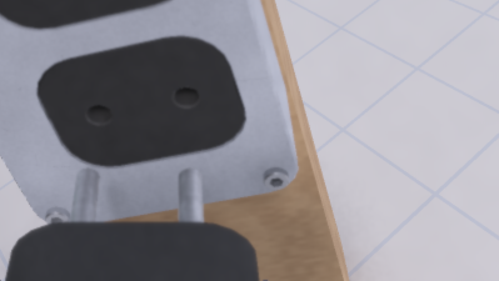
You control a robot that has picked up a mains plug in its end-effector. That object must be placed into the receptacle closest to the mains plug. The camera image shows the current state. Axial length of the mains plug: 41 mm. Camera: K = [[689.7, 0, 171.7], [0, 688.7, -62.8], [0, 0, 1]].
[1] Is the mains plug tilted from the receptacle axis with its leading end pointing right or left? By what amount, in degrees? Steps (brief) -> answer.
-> Leading end at (139, 174)
20 mm back along its center line: (134, 274)
If it were straight, that would be at (130, 273)
The difference has a component of 3.2 px right
At about 6.16 px/mm, that's 3.2 / 6.16 = 0.5 mm
Its tail end leans asin(0.5 / 20) = 1° that way, so its leading end points left
Answer: left, 1 deg
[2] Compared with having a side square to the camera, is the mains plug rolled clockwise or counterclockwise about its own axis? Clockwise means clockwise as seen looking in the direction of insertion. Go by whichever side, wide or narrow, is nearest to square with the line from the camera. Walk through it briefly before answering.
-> Across its leading end, its midline runs from (77, 174) to (201, 174)
Square to the camera, that would run from (77, 171) to (200, 176)
So it's rolled about 3° counterclockwise
Answer: counterclockwise
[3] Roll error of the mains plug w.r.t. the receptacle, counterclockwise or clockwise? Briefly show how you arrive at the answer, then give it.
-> Across its leading end, its midline runs from (77, 174) to (201, 174)
Matched to the receptacle, that would run from (81, 186) to (198, 162)
So it's rolled about 17° clockwise
Answer: clockwise
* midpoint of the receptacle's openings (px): (142, 106)
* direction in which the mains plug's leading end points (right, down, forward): [0.00, -0.52, 0.85]
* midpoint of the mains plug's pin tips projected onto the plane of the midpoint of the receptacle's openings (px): (144, 110)
